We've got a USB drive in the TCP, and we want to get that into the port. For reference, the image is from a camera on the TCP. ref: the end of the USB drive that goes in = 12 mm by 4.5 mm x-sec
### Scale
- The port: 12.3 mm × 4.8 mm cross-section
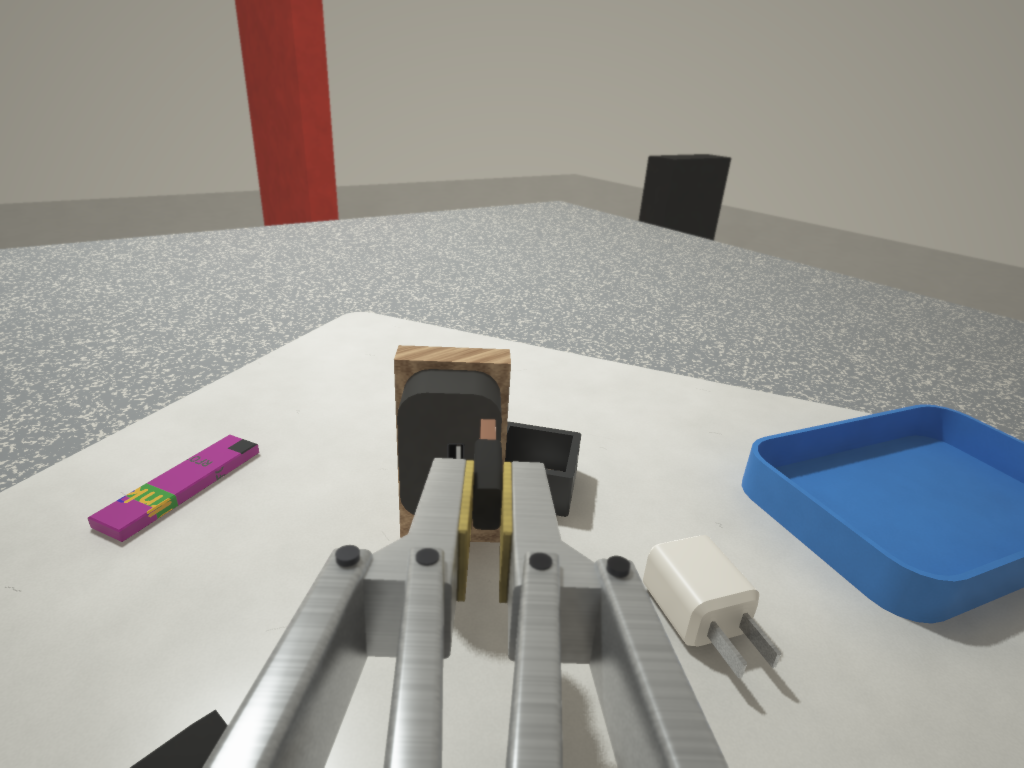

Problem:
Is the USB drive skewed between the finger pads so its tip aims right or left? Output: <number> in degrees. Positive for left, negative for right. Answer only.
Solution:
+2
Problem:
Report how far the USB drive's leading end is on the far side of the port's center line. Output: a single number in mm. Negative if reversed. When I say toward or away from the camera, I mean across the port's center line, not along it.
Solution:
-17.3
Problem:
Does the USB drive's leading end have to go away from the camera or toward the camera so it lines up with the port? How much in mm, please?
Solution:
17.3 mm away
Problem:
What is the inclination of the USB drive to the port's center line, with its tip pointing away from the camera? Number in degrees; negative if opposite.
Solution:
-1
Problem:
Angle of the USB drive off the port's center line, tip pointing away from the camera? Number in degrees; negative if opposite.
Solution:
-1
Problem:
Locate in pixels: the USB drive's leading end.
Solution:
(487, 435)
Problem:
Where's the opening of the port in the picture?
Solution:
(455, 459)
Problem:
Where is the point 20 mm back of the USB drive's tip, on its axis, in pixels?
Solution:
(487, 476)
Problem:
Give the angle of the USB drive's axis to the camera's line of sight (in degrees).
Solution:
33
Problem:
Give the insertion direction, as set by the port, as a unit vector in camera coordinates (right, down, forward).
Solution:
[-0.04, -0.46, 0.89]
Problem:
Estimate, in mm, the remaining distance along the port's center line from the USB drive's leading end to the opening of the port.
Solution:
11.9 mm
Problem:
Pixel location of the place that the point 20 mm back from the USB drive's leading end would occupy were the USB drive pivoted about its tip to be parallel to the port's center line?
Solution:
(487, 474)
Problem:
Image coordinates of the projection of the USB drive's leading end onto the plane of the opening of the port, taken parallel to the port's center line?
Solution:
(487, 416)
